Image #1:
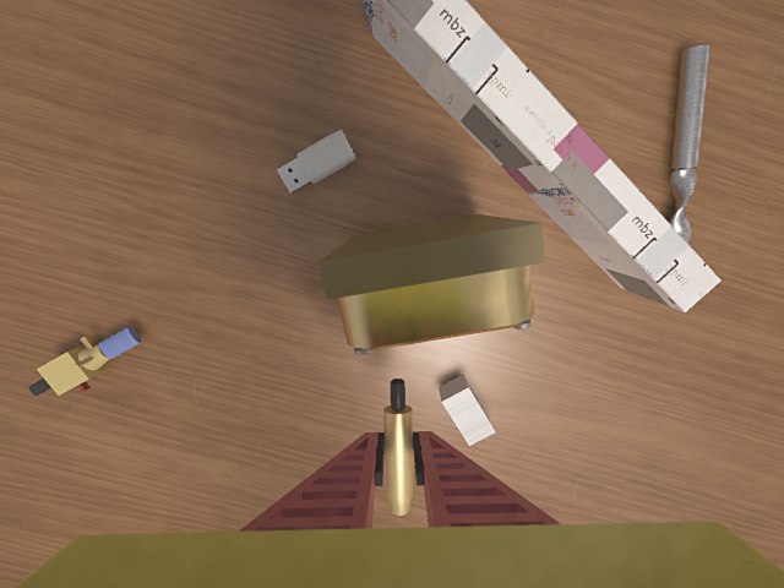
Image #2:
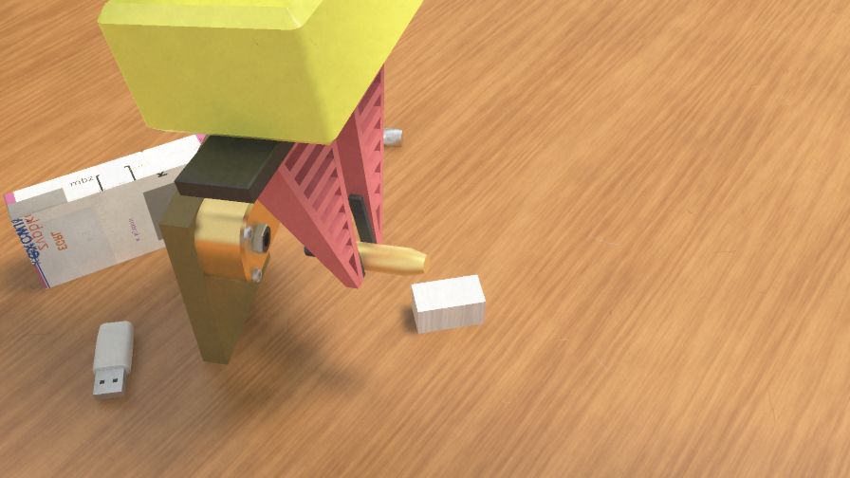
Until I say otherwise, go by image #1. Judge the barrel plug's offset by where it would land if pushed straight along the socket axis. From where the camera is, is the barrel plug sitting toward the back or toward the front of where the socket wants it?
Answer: back
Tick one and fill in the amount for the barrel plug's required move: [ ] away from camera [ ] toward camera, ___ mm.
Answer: Toward camera, 0.8 mm
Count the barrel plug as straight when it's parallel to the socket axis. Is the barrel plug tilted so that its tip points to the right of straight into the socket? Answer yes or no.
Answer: yes
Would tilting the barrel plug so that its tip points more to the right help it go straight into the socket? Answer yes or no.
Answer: no
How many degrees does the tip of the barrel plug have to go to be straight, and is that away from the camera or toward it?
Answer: 9.5°, toward the camera
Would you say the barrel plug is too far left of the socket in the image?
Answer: Yes
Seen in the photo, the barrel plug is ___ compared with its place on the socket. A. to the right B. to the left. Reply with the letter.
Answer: B
